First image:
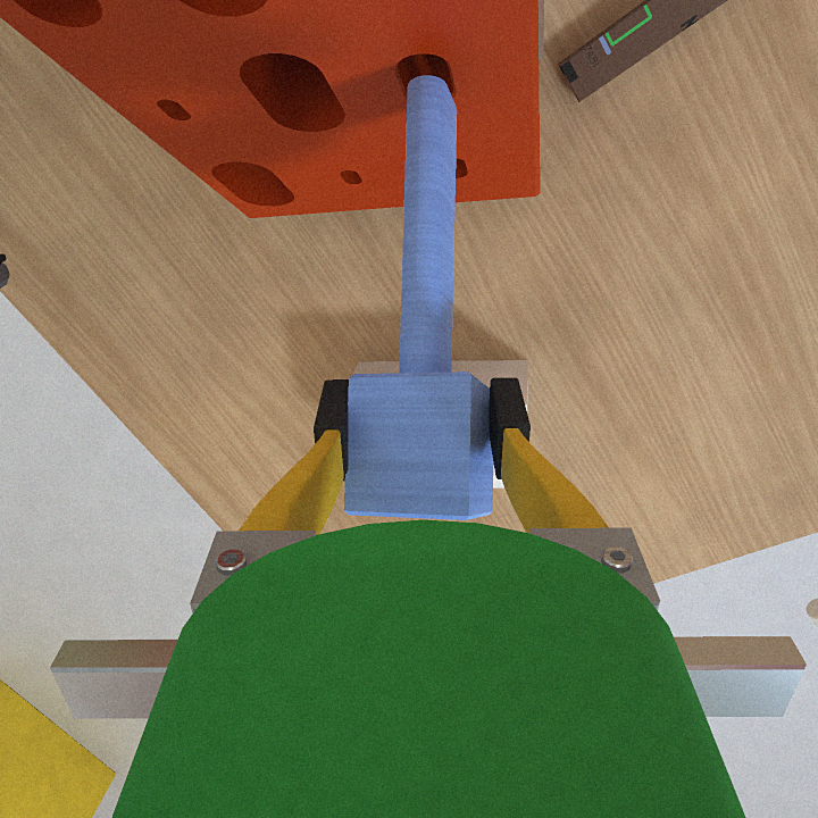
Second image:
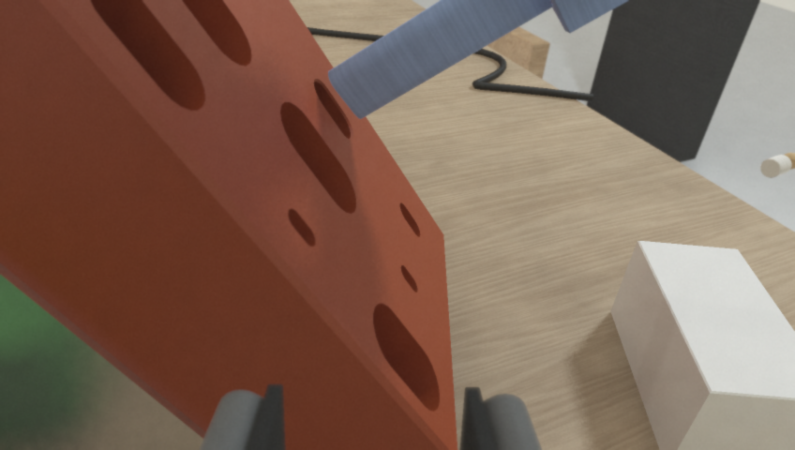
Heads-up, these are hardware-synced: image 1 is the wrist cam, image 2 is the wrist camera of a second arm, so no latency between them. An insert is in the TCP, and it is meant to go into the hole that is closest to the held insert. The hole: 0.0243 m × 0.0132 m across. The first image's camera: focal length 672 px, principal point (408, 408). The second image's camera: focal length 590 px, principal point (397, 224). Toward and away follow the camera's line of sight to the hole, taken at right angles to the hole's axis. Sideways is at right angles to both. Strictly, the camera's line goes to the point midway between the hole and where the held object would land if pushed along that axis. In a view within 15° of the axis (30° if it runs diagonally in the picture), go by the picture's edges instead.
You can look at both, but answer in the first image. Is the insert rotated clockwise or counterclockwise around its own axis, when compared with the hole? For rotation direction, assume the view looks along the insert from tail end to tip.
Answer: counterclockwise
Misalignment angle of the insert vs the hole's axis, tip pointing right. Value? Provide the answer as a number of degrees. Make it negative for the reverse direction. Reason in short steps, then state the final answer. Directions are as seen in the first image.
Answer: Tip at (433, 99)
50 mm back along its center line: (428, 282)
If it were straight, that would be at (434, 284)
The difference has a component of 5.7 px left
At about 3.86 px/mm, that's 5.7 / 3.86 = 1.5 mm
Its tail end leans asin(1.5 / 50) = 2° that way, so its tip points right
=> 2
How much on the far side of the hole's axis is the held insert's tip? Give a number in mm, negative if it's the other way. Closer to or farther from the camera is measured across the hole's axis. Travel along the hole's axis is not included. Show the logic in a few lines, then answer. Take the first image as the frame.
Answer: The first image: tip at (433, 99), hole at (426, 82)
The second image: tip at (345, 95), hole at (334, 109)
Let g be the gap along the axis, d the offset away from the first image's camera, and s the offset to the right in the first image
s ≈ 1.8 mm
In the first image it looks 4.1 mm out along the axis: 0.87 g + 0.5 d = 4.1
In the second image it looks -2.5 mm across the axis (down is positive): 0.99 d - 0.14 s = -2.5
Solving: g = 6.0 mm, d = -2.3 mm
=> -2.3
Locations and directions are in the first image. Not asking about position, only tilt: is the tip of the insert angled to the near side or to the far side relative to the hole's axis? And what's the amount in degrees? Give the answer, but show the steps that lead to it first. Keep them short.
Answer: If it were straight, the insert would be seen about 61° from end-on
It's seen about 59° from end-on
Its tail end leans 61 - 59 = 2° to the near side, so its tip points to the far side
=> 2° to the far side
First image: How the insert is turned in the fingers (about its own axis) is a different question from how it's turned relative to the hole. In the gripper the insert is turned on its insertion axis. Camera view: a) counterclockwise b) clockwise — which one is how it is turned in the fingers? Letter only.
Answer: a
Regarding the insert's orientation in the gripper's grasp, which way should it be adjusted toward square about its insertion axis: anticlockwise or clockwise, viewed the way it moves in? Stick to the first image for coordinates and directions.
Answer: Clockwise
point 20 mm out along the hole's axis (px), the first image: (426, 154)
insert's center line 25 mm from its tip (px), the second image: (403, 59)
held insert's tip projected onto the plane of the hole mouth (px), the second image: (332, 102)
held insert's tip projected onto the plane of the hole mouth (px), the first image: (432, 77)
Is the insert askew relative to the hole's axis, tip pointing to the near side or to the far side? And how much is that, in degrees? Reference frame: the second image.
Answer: 2° to the far side
